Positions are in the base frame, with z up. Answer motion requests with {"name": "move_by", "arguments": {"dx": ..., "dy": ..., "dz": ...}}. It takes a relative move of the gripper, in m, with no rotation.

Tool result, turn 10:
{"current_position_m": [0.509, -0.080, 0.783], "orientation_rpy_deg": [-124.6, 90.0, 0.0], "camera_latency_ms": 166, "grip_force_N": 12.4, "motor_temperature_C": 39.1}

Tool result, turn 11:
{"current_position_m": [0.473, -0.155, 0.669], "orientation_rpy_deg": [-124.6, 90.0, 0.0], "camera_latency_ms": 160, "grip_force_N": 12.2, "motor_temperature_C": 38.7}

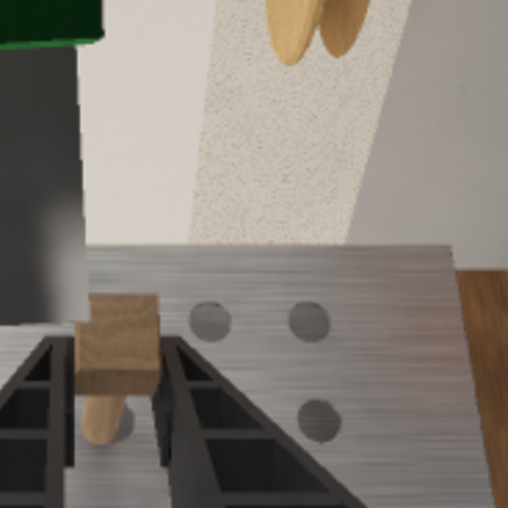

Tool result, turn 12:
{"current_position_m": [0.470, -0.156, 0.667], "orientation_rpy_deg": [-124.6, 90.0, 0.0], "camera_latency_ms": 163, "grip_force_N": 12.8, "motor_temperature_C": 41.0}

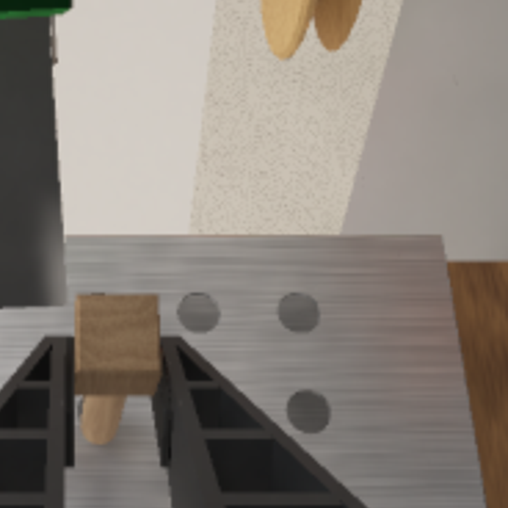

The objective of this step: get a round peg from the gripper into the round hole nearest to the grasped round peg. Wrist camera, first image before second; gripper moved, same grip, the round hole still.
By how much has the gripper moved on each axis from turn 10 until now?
[-0.039, -0.076, -0.116]
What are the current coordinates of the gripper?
[0.470, -0.156, 0.667]
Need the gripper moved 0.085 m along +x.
{"name": "move_by", "arguments": {"dx": 0.085, "dy": 0.000, "dz": 0.000}}
